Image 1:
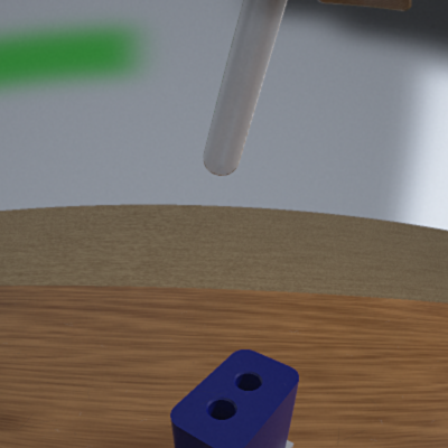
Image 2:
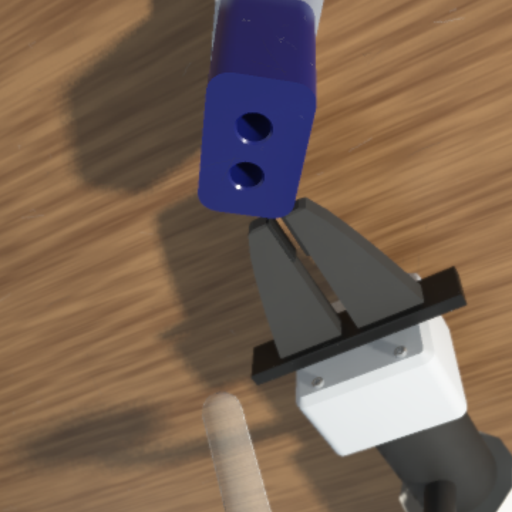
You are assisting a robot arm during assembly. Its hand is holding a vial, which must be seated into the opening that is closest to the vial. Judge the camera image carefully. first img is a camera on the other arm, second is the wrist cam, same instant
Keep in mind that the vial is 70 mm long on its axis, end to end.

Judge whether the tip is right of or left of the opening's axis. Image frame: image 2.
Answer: Left
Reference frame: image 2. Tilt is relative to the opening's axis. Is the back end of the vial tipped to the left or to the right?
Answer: right
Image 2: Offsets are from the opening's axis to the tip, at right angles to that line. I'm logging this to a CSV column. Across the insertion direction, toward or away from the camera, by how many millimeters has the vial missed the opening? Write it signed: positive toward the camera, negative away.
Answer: 2
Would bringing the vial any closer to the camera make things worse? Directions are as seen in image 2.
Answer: Yes
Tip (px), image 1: (217, 173)
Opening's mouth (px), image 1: (221, 408)
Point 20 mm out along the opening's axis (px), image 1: (221, 363)
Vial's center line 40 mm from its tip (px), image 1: (262, 10)
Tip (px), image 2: (217, 395)
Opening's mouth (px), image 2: (246, 176)
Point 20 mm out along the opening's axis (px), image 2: (242, 224)
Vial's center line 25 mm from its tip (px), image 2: (245, 500)
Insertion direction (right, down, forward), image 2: [0.01, -0.78, 0.63]
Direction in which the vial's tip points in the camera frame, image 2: [-0.28, -0.75, 0.60]
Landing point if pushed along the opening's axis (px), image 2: (238, 169)
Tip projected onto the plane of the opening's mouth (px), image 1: (219, 401)
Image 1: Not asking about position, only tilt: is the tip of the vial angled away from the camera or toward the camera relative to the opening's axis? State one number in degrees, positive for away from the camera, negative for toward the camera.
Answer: 7.7
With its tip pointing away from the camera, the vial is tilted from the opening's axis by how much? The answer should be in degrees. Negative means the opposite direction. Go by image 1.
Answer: 7.7
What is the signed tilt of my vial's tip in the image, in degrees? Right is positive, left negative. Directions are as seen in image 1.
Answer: -14.9°
